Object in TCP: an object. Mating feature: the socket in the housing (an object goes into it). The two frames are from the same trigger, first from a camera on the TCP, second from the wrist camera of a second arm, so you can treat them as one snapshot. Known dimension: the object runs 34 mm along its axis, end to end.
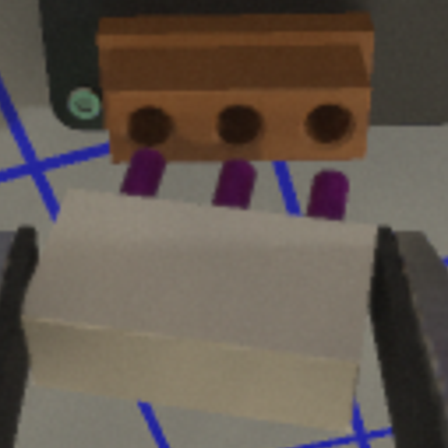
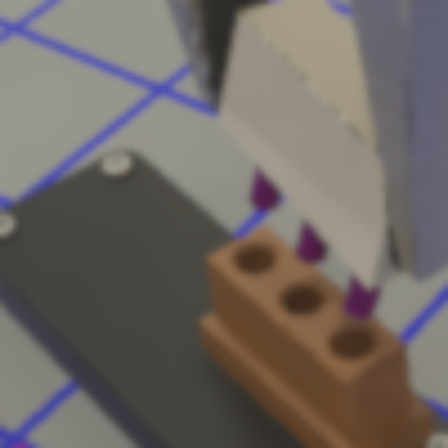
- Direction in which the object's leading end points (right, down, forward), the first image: [0.19, -0.74, 0.65]
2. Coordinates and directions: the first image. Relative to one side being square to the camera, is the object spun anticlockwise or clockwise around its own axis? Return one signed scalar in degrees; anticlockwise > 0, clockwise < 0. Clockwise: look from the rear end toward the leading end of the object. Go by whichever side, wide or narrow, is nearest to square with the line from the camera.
10
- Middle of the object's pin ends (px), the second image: (310,253)
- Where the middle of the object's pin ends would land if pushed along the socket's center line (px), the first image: (237,142)
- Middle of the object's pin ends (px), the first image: (238,172)
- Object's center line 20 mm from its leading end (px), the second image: (336,152)
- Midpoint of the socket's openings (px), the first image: (238,128)
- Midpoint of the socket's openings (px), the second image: (303,298)
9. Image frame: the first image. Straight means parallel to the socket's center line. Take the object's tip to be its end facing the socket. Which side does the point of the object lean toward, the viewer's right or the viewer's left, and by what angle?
The viewer's right, 12°
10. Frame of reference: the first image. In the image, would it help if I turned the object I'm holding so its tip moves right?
No
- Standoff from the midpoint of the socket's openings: 8 mm
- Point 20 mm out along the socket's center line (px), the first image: (242,209)
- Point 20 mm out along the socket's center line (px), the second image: (289,196)
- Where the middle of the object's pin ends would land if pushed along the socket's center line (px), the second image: (315,291)
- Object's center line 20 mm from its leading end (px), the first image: (209,285)
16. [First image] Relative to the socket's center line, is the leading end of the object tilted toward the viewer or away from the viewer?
Toward
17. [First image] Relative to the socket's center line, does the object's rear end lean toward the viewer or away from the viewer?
Away
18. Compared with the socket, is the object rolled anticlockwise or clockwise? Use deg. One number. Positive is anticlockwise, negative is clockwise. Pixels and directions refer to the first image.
-1
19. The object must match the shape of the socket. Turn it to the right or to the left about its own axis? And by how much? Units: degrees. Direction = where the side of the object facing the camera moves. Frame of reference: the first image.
1° left
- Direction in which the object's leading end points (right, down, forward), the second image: [-0.24, 0.77, 0.59]
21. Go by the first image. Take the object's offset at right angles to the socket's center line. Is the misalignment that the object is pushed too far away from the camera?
Yes
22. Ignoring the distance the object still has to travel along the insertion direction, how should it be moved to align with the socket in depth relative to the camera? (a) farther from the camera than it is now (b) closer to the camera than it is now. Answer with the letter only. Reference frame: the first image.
b
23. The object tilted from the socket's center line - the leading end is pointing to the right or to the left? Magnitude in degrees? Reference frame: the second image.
15° left
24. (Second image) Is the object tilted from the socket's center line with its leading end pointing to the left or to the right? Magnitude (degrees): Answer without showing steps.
15° left
